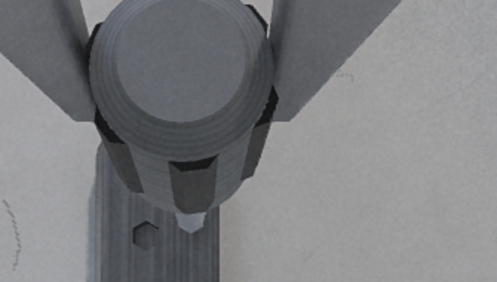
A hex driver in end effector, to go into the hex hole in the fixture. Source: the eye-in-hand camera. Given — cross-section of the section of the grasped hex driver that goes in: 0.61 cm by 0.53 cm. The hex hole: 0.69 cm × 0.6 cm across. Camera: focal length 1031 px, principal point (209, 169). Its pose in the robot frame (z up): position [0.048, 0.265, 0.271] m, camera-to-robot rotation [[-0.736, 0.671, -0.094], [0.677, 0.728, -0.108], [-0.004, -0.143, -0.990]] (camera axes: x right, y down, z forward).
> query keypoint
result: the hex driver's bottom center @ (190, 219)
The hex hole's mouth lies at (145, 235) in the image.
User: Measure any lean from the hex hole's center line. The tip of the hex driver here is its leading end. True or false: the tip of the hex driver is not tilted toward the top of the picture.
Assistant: True
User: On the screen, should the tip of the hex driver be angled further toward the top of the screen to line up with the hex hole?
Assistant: Yes
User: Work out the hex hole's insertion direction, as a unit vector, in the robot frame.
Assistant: [0.00, 0.00, -1.00]
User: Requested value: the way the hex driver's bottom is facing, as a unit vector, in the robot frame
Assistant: [0.03, 0.01, -1.00]
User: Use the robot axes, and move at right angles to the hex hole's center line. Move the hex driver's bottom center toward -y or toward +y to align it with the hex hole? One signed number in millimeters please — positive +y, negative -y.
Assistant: -5.1
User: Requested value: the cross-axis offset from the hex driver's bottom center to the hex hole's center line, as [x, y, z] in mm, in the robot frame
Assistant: [9.5, -5.1, 0.0]
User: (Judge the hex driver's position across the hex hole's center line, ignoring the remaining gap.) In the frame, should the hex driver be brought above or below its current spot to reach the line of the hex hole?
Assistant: Below
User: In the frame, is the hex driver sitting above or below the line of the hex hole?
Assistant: Above
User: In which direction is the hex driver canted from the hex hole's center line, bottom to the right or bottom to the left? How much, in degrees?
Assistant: 1 degree left
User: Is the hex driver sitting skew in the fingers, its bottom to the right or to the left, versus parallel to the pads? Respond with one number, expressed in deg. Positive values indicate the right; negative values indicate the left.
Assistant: -1
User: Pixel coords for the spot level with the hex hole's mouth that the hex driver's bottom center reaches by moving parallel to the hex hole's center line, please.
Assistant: (191, 223)
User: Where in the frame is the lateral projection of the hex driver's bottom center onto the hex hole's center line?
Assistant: (143, 232)
